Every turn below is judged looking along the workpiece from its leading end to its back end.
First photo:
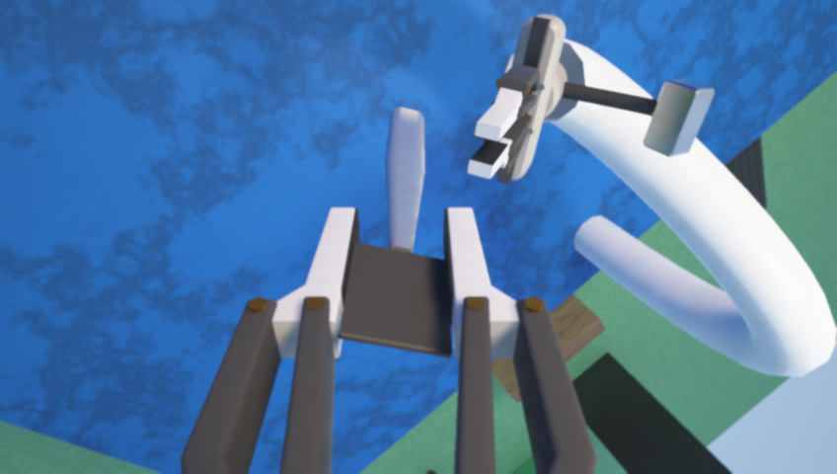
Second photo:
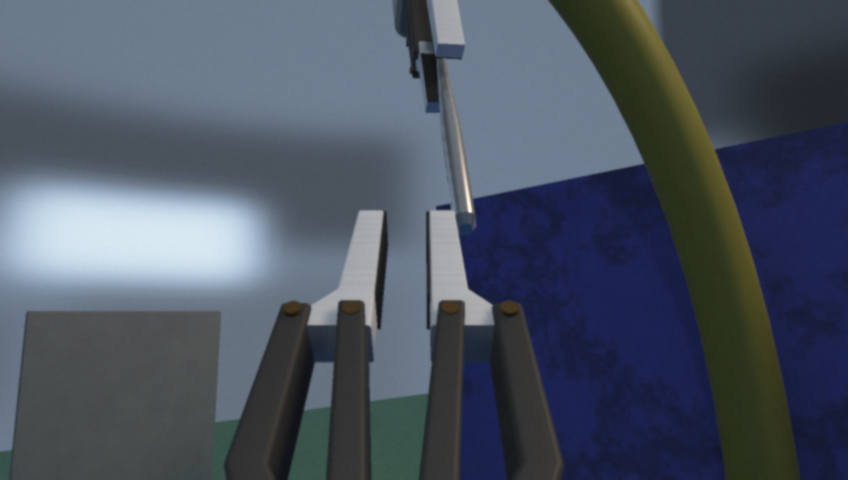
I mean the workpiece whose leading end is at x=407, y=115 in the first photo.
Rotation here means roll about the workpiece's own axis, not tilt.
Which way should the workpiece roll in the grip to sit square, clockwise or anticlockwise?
clockwise

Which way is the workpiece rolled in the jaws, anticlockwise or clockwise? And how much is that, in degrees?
anticlockwise, 14 deg
